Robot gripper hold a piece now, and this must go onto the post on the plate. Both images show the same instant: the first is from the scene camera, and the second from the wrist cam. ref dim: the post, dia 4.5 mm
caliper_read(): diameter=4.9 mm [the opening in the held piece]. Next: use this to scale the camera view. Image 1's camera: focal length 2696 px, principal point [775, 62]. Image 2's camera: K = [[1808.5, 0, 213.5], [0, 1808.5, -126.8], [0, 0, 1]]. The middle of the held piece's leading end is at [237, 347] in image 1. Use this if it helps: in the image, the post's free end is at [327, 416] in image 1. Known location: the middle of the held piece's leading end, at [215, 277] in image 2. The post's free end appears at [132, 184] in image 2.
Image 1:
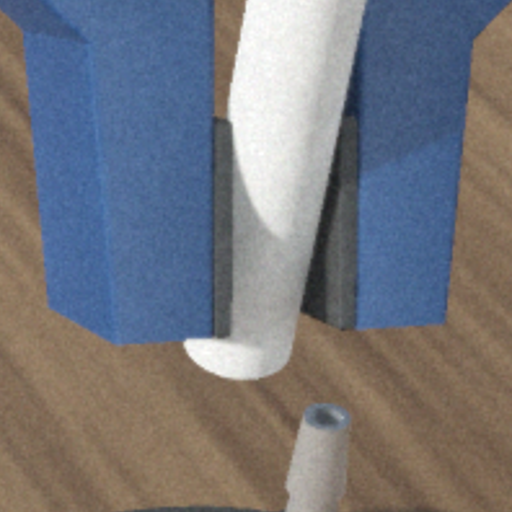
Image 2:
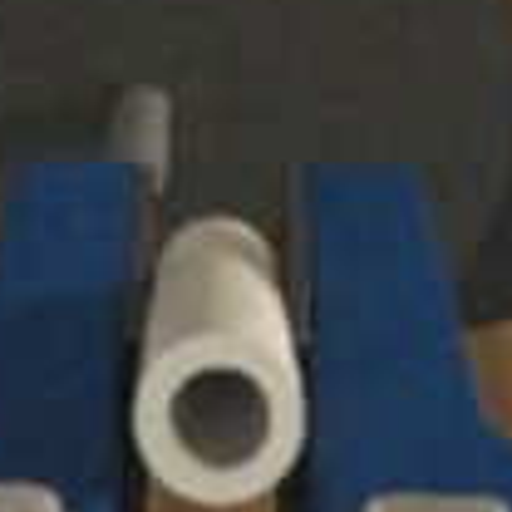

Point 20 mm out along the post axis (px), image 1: [363, 190]
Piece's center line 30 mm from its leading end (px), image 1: [303, 14]
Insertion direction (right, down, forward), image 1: [-0.21, 0.87, 0.45]
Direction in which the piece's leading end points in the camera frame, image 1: [-0.26, 0.83, 0.50]
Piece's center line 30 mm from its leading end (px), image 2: [218, 389]
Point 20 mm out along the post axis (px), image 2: [122, 262]
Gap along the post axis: 3.1 mm
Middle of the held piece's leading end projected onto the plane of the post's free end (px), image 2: [214, 265]
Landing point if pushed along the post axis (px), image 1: [232, 381]
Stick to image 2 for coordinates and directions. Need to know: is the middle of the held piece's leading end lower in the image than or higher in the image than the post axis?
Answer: Lower
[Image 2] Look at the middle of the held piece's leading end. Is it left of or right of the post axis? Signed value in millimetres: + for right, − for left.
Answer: 5.6
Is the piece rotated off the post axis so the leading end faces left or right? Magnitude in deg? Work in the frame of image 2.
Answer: Right, 1 degree
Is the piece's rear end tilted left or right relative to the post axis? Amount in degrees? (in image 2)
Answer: Left, 1 degree
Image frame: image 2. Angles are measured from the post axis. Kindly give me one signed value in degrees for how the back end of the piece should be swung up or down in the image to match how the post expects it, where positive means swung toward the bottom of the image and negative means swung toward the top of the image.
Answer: +5°
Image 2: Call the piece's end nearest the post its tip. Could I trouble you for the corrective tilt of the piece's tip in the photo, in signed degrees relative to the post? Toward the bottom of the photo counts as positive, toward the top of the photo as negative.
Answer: -5°
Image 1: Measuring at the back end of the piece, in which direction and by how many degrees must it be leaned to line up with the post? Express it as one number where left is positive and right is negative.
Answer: +3°
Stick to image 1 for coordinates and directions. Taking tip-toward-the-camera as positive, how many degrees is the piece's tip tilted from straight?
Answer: -4 degrees
